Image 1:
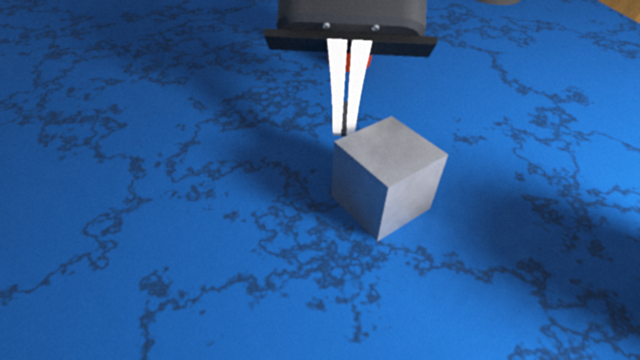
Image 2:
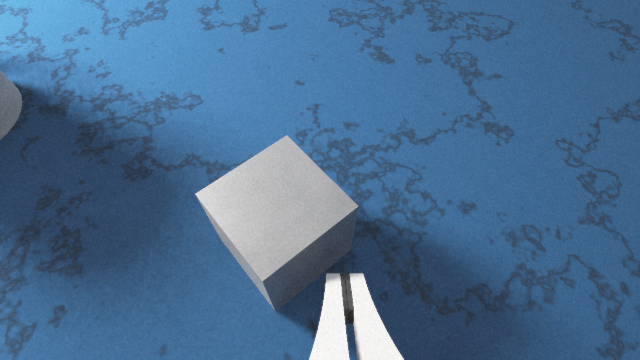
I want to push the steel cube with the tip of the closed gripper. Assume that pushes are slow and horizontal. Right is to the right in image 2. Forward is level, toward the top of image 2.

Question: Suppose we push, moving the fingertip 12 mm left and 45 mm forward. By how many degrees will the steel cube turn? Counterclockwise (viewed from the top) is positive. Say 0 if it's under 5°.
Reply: 40
